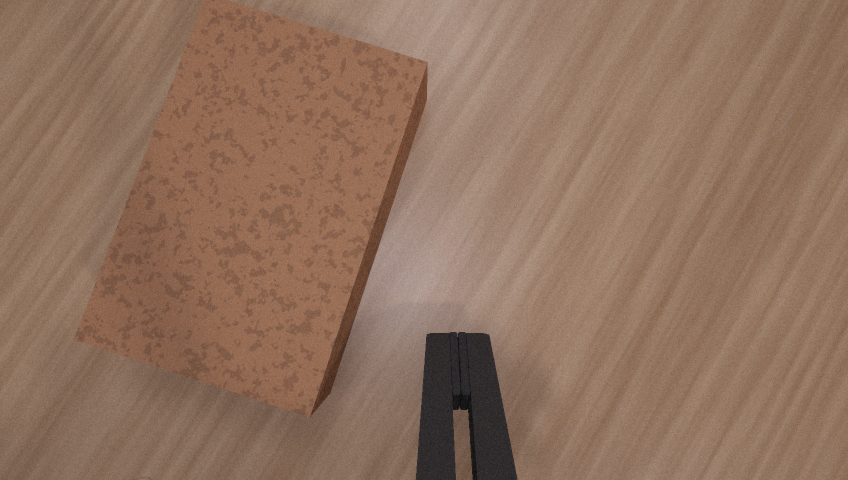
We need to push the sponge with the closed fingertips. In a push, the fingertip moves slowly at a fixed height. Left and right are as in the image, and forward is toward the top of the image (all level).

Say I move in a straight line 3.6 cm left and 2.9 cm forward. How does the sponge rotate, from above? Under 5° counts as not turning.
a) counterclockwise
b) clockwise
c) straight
c
